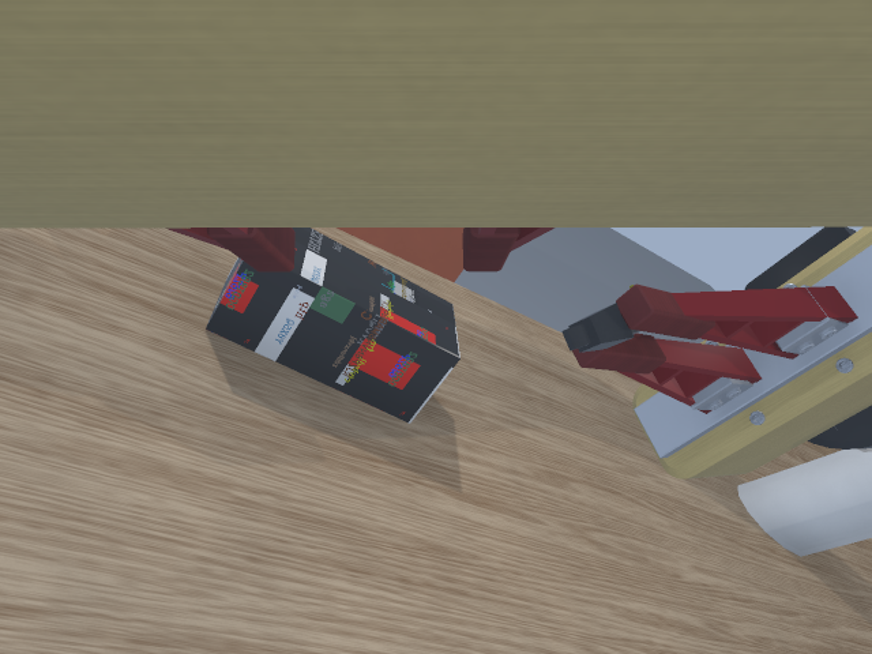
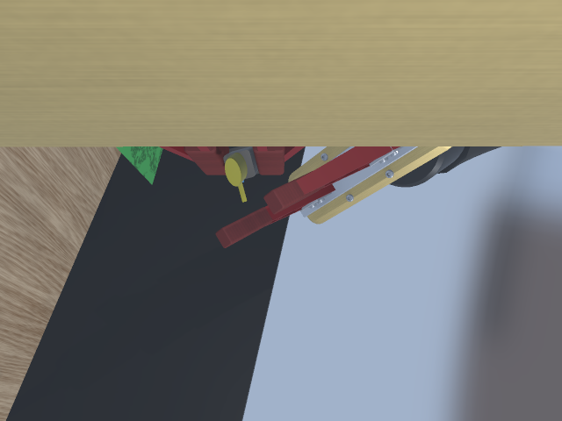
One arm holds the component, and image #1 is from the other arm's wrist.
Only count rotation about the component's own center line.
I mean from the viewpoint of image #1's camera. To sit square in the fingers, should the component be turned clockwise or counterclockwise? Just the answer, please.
counterclockwise

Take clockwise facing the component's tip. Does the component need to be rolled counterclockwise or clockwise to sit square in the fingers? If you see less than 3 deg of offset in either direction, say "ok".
counterclockwise
